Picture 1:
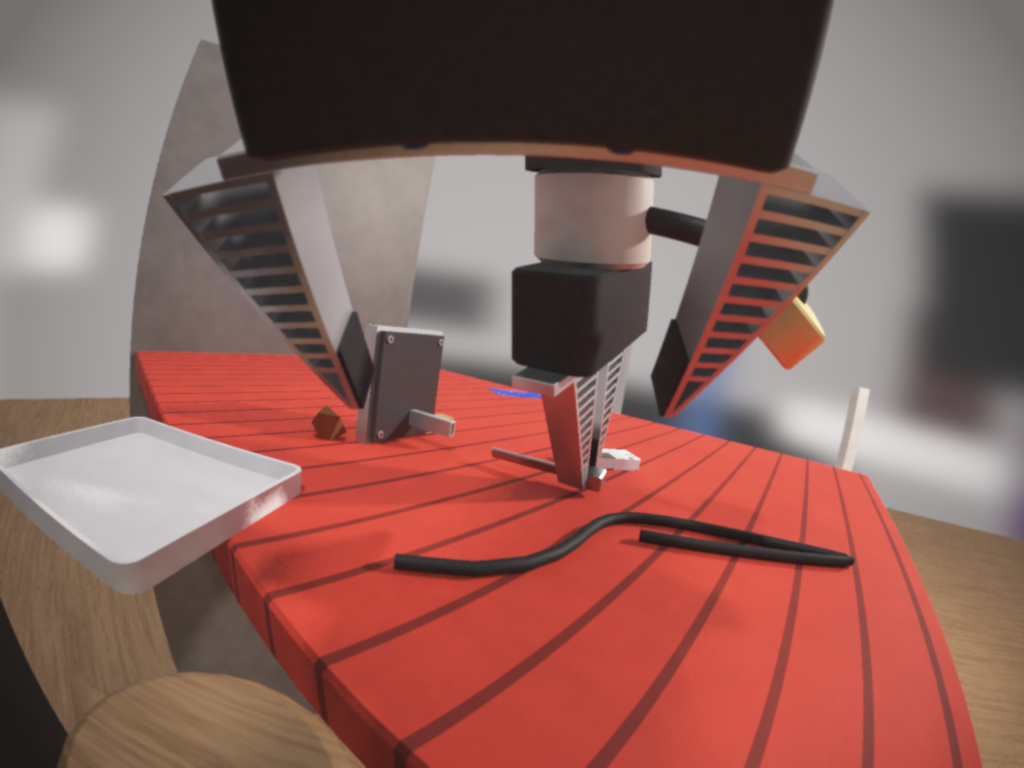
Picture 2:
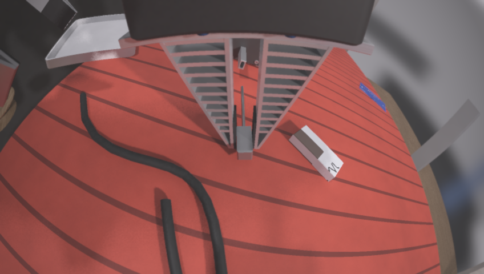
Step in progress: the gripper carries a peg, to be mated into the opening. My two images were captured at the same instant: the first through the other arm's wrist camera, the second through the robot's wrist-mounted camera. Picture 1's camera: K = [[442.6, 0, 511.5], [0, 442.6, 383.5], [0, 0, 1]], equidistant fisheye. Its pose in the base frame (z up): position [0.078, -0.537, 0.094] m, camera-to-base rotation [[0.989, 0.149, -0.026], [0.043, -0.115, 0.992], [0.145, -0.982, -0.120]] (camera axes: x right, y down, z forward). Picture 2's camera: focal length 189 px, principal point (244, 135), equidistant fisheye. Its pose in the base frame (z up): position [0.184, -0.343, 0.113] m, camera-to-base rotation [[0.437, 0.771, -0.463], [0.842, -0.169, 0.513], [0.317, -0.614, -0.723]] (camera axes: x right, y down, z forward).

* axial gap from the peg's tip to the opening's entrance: 34.0 mm
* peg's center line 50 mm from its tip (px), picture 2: (243, 125)
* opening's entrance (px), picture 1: (452, 429)
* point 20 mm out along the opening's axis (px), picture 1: (475, 436)
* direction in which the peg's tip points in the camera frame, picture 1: [-0.87, -0.16, 0.46]

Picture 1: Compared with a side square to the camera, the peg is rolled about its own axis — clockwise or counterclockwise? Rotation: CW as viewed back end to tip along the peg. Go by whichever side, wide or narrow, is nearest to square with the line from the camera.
counterclockwise
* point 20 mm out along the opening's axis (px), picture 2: (241, 74)

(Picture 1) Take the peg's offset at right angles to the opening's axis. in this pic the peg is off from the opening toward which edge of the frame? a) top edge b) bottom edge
b
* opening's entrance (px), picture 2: (242, 65)
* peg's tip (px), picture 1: (492, 452)

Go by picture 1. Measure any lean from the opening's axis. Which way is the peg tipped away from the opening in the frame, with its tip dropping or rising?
dropping

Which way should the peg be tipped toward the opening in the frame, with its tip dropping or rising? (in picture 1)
rising
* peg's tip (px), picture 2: (242, 89)

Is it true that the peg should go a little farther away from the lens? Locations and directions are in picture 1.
No

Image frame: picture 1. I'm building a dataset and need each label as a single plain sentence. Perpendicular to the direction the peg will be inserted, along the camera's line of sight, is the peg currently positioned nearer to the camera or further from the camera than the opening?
It is positioned further from the camera.
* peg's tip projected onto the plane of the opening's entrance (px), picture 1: (453, 439)

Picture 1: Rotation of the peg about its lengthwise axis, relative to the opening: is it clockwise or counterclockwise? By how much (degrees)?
Hard to tell from this view: somewhere between 0 deg and 34 deg counterclockwise. A closer look or another angle would help.
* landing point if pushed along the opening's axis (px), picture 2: (242, 71)

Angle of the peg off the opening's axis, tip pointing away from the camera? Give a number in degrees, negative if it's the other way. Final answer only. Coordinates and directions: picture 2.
1

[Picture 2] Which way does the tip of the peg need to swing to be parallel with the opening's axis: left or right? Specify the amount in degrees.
right, 2 deg
